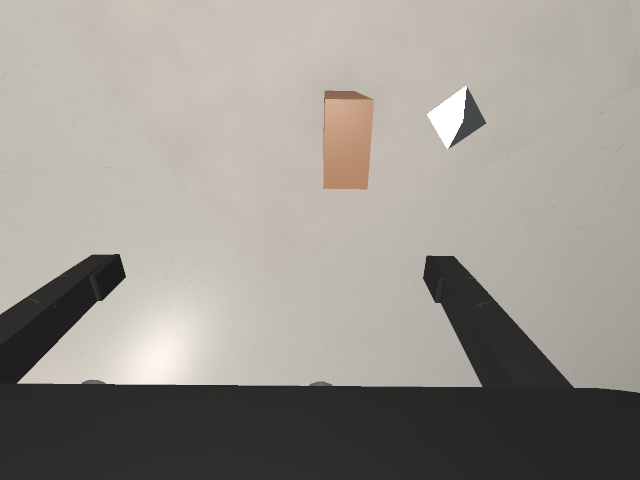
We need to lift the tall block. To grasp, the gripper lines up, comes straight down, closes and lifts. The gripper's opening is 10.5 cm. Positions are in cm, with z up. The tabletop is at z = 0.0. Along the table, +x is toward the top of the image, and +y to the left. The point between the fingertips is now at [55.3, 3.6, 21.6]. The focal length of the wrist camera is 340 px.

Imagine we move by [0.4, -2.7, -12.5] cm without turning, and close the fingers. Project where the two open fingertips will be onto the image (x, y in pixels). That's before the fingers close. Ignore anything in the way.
[259, 168] and [414, 168]

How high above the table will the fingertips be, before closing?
9.1 cm

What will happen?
It's held firmly, and lifts cleanly.
